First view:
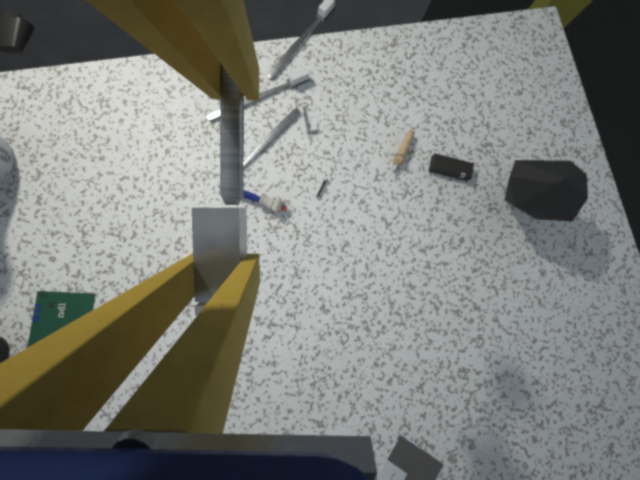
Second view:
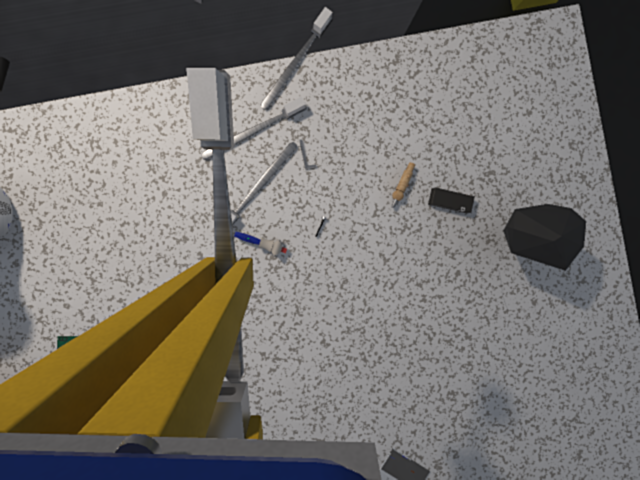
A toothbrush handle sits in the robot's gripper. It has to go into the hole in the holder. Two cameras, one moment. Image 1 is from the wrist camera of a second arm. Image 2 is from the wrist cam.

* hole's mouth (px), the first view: (220, 207)
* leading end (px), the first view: (231, 204)
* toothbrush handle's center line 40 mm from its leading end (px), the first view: (232, 102)
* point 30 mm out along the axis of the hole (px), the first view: (218, 127)
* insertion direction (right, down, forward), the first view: [-0.01, 0.99, 0.12]
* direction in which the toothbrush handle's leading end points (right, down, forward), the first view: [-0.03, 1.00, 0.09]
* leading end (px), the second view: (234, 380)
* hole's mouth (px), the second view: (223, 391)
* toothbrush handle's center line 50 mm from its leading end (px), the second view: (226, 274)
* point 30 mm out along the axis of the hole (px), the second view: (217, 329)
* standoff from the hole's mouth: 1.0 mm
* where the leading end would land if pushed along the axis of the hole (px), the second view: (234, 382)
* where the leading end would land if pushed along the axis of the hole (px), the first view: (231, 207)
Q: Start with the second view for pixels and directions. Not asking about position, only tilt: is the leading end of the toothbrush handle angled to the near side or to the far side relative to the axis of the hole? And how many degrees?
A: near side, 1°
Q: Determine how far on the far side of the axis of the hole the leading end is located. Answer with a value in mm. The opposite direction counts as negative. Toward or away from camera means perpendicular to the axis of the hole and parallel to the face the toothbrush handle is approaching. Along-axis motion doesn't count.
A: 4.2
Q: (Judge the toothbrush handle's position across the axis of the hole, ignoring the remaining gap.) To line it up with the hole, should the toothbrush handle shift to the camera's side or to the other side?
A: the camera's side
